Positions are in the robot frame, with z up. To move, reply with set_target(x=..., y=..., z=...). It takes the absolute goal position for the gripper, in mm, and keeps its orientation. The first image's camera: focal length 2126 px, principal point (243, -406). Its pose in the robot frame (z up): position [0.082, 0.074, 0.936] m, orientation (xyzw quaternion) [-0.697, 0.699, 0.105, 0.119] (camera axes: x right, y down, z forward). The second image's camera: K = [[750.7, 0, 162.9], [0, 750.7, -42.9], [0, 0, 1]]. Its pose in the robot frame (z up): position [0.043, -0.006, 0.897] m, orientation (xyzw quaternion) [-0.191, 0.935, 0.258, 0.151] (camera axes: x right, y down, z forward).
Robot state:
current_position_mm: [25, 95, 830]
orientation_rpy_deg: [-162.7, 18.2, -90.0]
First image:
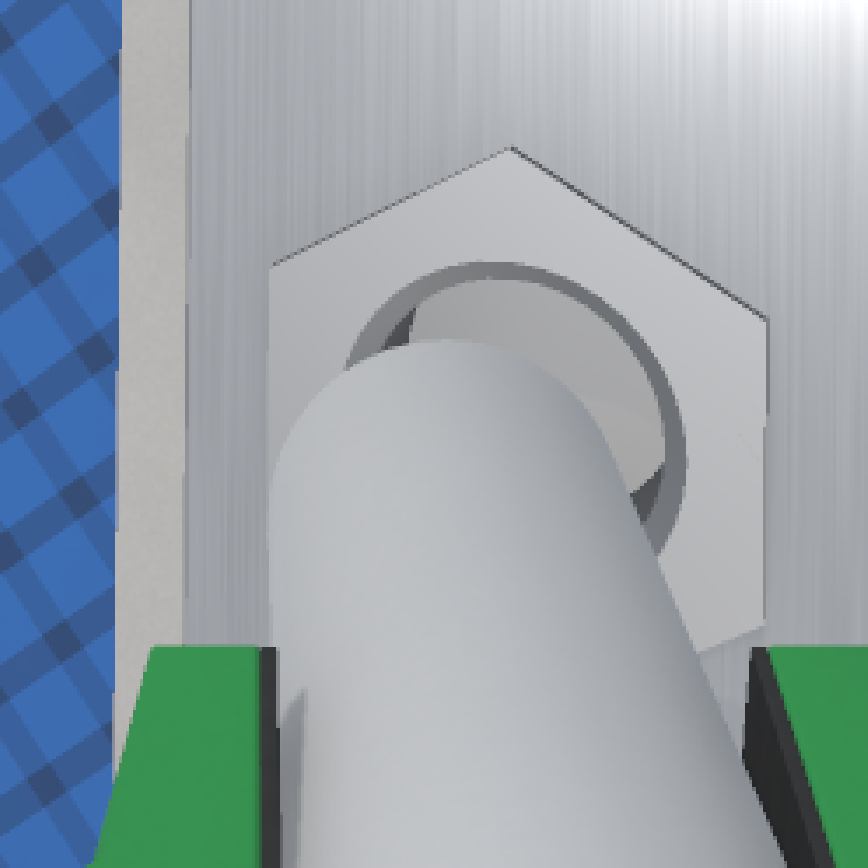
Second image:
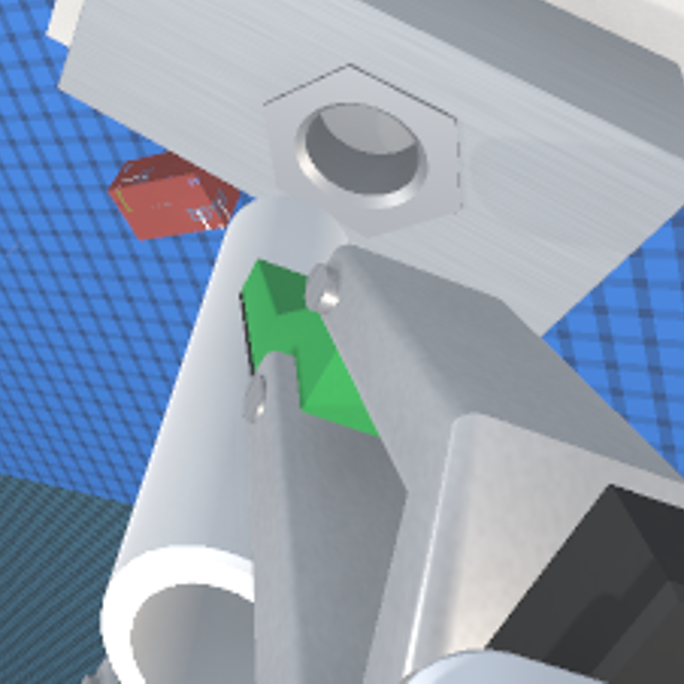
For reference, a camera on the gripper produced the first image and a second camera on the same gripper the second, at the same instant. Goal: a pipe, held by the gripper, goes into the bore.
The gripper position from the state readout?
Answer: [25, 95, 830]
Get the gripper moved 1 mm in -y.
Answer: set_target(x=25, y=94, z=830)
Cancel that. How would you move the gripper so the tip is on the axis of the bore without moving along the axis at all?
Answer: set_target(x=16, y=98, z=830)
